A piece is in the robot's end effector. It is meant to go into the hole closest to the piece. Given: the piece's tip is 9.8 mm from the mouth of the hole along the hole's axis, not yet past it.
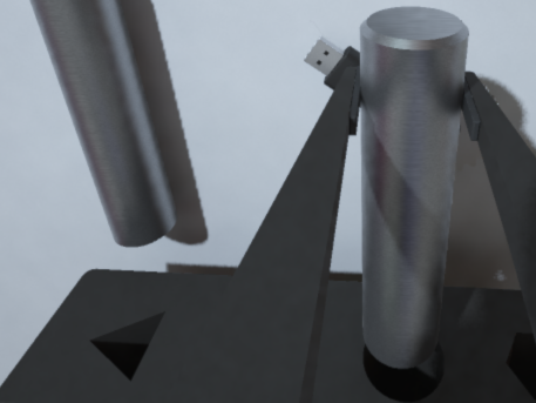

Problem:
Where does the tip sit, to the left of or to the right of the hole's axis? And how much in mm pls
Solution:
2.0 mm left

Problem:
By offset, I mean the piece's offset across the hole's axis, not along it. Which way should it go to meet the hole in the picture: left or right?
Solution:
Right

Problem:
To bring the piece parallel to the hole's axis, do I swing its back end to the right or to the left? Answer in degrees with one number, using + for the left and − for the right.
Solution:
-1.1

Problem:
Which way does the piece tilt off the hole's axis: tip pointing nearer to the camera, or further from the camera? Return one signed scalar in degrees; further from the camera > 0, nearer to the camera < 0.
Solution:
1.5

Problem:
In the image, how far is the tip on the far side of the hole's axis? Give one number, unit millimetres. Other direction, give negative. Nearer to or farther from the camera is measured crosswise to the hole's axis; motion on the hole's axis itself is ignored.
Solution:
2.8

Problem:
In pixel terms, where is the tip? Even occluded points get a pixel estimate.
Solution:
(400, 331)

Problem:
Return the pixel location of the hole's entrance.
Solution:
(403, 357)

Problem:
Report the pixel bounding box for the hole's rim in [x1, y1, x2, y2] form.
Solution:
[362, 319, 444, 402]

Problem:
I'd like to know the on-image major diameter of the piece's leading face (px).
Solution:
67

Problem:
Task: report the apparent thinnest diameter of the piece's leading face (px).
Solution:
63

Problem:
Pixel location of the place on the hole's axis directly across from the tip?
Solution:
(404, 340)

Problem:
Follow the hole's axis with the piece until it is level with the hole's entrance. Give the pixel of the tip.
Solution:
(398, 349)

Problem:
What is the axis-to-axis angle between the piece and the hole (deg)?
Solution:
1.9
